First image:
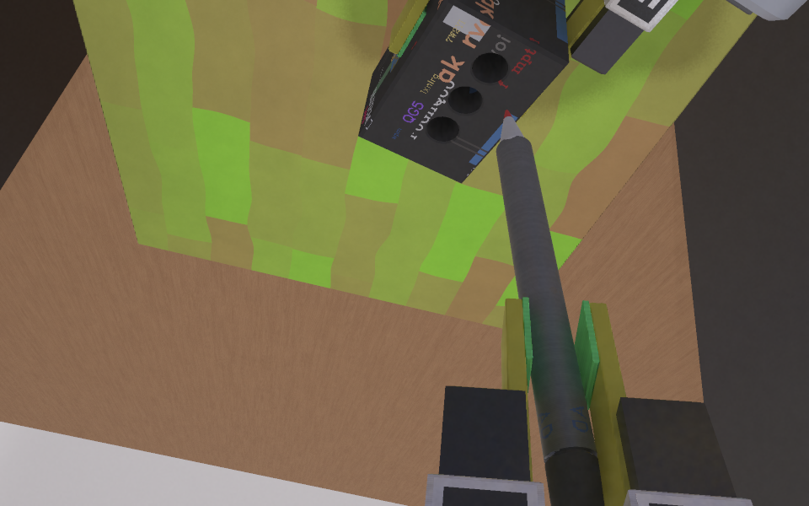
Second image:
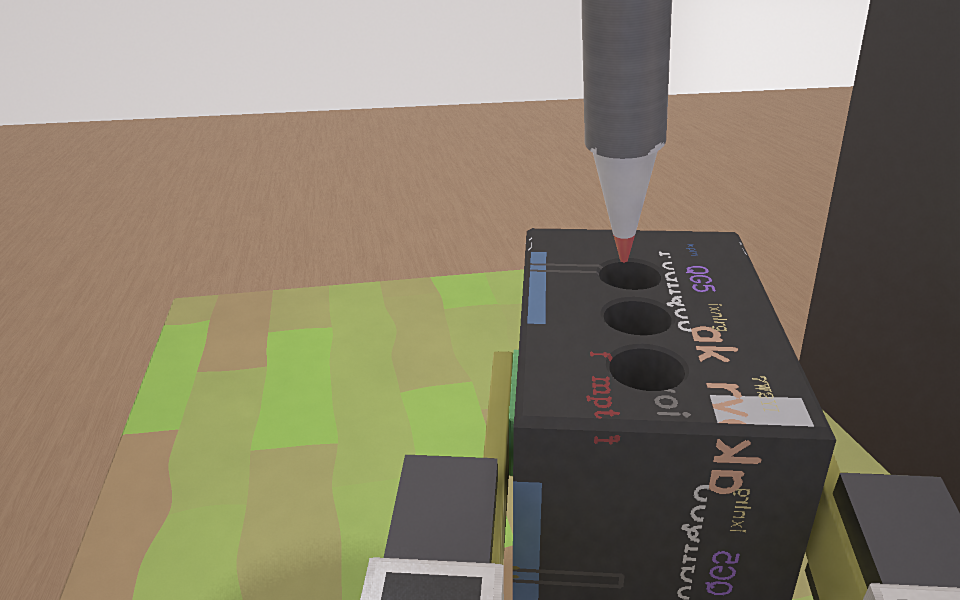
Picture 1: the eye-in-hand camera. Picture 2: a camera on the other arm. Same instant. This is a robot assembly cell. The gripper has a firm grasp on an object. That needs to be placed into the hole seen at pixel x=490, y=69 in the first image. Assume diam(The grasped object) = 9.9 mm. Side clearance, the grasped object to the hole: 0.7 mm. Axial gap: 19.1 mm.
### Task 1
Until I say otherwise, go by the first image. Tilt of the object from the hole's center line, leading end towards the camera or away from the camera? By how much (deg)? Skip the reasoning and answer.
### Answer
3.1° away

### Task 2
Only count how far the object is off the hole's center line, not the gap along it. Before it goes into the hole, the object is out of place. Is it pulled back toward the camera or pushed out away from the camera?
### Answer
Pushed out

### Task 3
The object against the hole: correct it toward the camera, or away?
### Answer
toward the camera

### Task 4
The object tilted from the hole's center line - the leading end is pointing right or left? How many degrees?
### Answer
7.1° left

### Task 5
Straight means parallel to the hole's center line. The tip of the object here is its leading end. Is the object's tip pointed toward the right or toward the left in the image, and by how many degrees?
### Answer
Toward the left, 7.1°

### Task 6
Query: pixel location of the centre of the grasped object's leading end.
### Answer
(506, 111)

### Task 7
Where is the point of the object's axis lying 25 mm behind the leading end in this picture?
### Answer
(517, 167)

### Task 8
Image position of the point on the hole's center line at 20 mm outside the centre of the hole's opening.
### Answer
(487, 110)

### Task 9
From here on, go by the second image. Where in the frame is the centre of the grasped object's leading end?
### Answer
(624, 260)

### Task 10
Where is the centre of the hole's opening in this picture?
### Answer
(647, 366)

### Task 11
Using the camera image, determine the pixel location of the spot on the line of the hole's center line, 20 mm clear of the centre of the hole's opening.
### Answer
(660, 247)

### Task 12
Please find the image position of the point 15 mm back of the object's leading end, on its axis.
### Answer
(624, 160)

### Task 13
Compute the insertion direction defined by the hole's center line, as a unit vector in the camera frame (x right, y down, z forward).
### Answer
[0.02, 0.86, 0.51]

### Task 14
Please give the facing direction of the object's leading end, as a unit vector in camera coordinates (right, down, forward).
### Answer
[0.10, 0.80, 0.59]

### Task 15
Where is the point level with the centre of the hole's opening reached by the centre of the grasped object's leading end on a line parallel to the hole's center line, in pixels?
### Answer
(614, 374)

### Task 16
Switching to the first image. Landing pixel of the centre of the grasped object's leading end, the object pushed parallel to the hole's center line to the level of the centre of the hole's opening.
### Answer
(507, 71)

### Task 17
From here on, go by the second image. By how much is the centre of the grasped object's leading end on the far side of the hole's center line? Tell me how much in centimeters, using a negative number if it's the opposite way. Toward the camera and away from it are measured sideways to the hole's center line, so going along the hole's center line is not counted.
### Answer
-0.30

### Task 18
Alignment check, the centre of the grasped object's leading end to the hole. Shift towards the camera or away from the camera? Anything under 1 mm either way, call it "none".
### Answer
Away
